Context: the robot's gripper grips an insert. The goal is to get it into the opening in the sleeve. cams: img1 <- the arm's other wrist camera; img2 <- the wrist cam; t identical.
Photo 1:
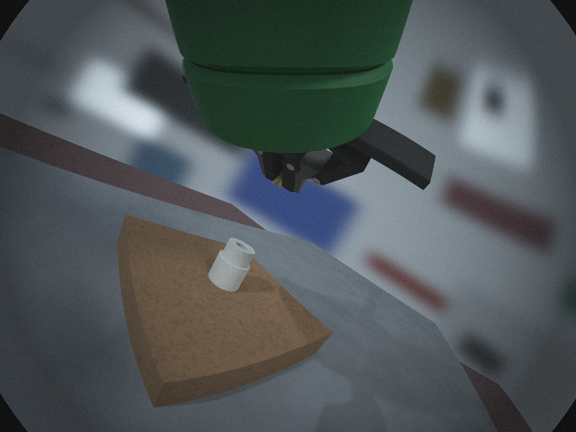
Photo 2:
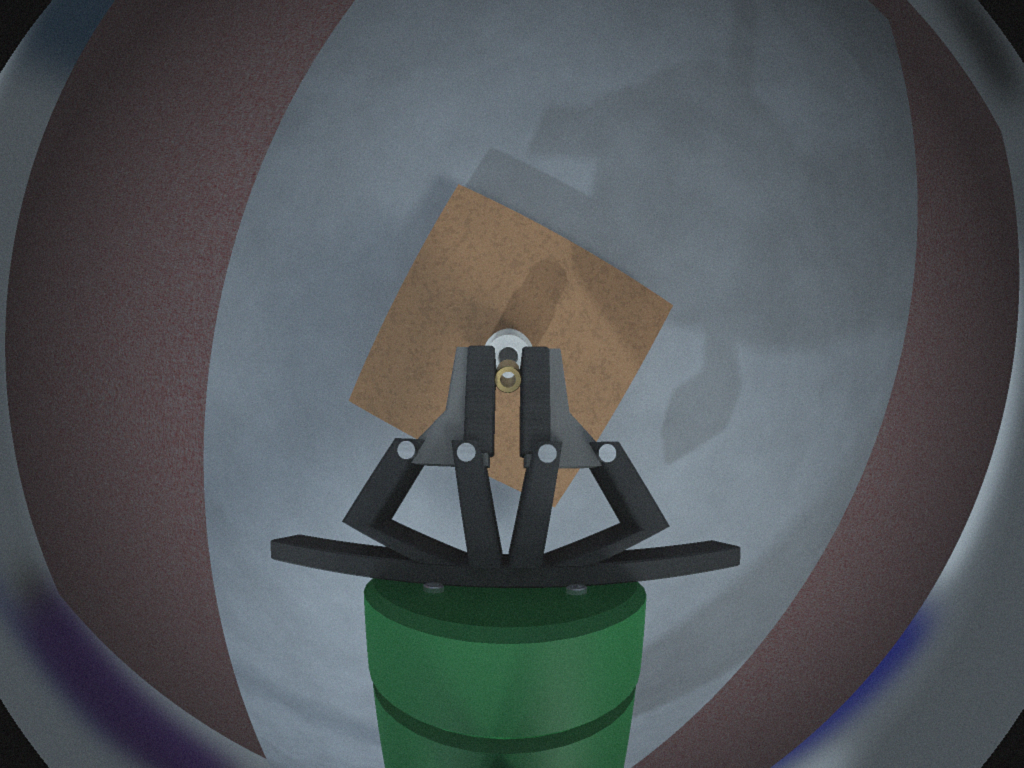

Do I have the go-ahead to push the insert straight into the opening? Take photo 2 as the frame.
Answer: Yes. It's lined up and straight, so guide it straight in.
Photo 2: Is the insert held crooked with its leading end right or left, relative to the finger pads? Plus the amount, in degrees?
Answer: 0.0°
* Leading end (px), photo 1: (277, 185)
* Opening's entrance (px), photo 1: (242, 245)
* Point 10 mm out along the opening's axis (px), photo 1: (249, 232)
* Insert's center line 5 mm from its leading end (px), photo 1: (281, 178)
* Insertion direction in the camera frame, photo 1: [-0.51, 0.86, 0.07]
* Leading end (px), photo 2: (508, 371)
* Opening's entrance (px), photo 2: (508, 356)
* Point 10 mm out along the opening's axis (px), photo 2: (508, 359)
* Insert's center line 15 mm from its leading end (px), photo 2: (508, 378)
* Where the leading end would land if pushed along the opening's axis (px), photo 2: (508, 356)
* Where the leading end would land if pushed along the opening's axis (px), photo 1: (242, 245)
